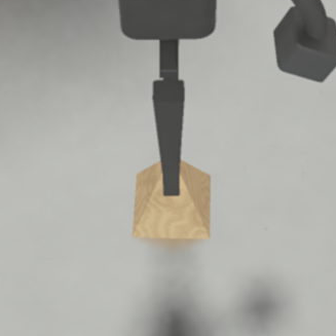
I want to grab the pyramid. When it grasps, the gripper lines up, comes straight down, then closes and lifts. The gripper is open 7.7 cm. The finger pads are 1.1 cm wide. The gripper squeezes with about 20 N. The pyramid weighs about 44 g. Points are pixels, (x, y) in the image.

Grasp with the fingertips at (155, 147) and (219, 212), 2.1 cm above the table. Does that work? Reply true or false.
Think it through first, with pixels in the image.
Way in: clear.
The fingers overlap it by 2.8 cm from their tips.
They meet a corner or a slope.
That's too steep for friction to hold.
Answer: false
